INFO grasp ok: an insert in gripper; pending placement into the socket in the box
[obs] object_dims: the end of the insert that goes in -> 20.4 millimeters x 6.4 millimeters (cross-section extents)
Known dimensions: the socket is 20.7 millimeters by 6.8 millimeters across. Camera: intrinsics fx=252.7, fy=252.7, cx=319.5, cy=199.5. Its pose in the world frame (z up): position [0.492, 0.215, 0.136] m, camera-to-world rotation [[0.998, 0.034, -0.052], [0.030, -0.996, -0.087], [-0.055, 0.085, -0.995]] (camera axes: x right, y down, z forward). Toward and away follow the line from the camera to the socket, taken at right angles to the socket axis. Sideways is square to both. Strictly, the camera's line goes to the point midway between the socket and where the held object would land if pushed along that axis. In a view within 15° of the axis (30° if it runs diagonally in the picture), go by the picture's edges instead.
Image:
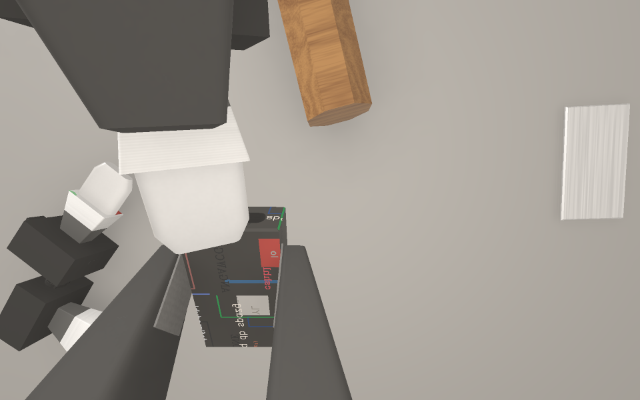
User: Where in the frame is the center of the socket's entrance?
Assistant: [232, 217]

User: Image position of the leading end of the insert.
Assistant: [208, 242]

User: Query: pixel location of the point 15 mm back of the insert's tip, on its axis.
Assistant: [196, 185]

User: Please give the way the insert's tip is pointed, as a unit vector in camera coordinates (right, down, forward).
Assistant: [-0.01, 0.90, 0.44]

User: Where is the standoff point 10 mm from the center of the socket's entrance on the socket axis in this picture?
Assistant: [227, 187]

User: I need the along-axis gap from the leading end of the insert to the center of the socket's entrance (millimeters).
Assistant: 2.6

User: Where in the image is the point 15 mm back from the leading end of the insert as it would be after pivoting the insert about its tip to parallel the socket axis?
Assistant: [196, 185]

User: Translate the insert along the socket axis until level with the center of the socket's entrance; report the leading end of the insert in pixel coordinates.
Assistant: [210, 251]

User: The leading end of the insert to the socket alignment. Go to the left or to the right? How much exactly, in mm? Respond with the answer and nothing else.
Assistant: 7.0 mm right

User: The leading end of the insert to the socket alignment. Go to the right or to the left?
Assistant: right

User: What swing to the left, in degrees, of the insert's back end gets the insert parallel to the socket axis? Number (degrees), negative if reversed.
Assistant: 0

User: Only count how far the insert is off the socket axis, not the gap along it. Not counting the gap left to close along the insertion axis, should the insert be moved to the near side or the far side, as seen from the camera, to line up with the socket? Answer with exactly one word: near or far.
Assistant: far

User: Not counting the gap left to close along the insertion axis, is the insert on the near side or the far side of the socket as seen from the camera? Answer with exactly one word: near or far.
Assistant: near

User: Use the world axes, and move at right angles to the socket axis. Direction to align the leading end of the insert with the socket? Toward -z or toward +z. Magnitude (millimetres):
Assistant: 16.7 mm -z

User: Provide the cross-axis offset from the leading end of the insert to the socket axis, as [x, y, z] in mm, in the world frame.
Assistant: [-1.3, 5.9, -16.7]

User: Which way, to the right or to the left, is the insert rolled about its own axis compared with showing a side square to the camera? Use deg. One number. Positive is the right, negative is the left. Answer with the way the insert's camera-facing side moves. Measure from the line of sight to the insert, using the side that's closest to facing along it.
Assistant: -4

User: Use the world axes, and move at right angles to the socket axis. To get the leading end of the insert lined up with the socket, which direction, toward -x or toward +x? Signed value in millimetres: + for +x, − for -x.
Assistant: -1.3

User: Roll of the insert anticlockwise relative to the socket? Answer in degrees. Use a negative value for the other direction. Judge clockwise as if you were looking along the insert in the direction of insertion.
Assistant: +24

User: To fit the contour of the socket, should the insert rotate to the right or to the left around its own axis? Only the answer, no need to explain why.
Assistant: left

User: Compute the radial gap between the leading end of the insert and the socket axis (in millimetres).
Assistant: 17.7
